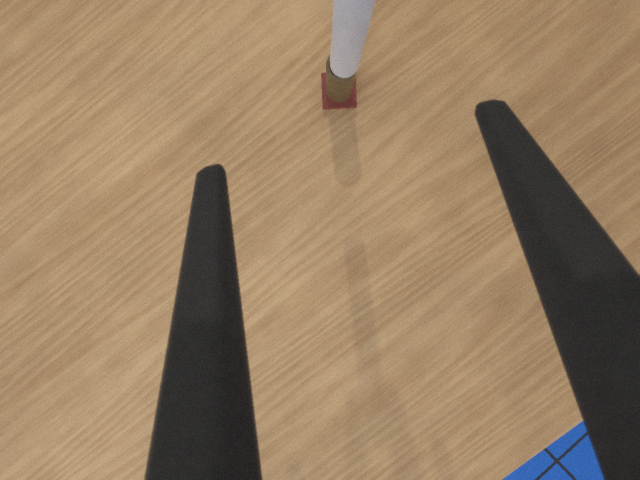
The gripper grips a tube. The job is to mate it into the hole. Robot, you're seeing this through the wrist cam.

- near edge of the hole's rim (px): [340, 77]
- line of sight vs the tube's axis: 17°
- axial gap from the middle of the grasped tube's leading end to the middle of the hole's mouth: 28 mm
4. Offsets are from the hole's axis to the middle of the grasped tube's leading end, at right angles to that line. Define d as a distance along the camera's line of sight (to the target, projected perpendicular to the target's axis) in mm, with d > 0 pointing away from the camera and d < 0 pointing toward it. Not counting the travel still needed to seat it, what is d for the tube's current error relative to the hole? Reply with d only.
-8
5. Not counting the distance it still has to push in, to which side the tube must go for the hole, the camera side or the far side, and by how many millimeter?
To the far side, 8 mm.
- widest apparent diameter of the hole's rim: 26 px
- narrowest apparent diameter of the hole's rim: 25 px
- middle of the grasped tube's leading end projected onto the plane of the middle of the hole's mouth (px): [341, 84]
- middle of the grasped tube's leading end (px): [344, 63]
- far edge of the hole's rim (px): [343, 52]
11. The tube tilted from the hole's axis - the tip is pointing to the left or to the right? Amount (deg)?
1° left
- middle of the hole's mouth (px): [341, 65]
